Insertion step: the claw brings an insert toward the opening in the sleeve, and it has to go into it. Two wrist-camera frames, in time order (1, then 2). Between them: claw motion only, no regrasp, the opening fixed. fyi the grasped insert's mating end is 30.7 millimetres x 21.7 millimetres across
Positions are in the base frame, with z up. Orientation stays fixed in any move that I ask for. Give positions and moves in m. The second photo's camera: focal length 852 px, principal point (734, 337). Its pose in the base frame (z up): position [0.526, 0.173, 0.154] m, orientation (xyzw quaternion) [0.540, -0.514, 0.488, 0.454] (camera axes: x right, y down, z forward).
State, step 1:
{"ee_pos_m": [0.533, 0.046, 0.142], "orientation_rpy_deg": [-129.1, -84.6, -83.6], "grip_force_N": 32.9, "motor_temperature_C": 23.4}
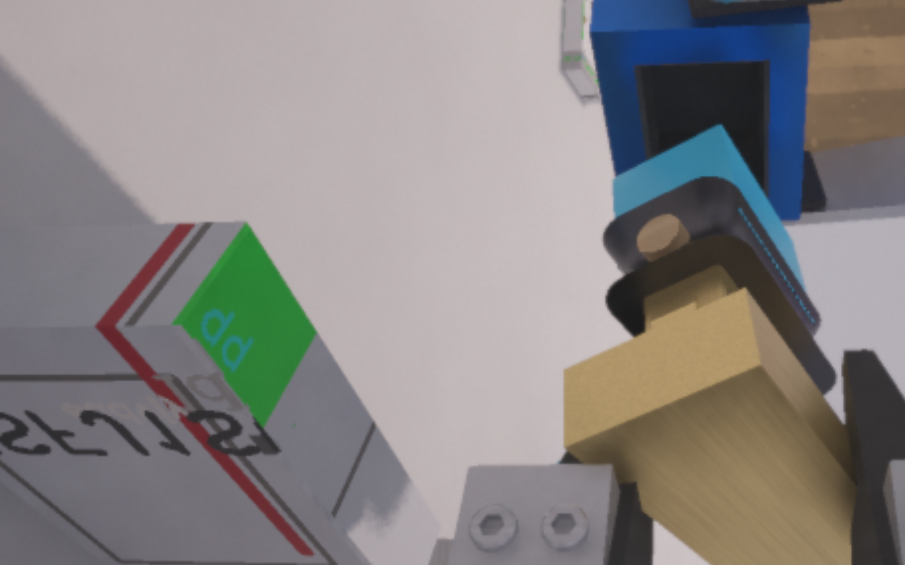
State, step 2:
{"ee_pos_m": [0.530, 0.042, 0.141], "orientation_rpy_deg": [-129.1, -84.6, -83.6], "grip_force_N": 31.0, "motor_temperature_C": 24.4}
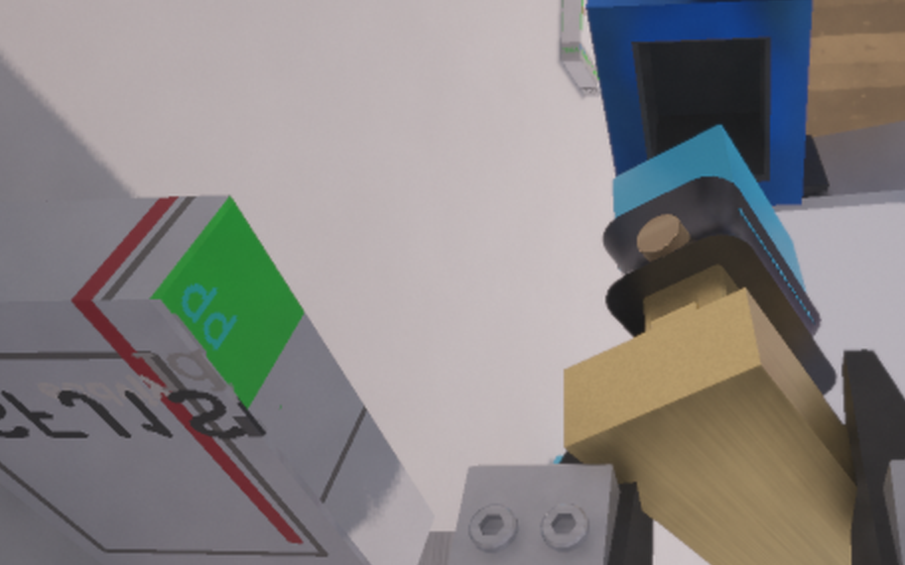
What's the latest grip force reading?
31.0 N
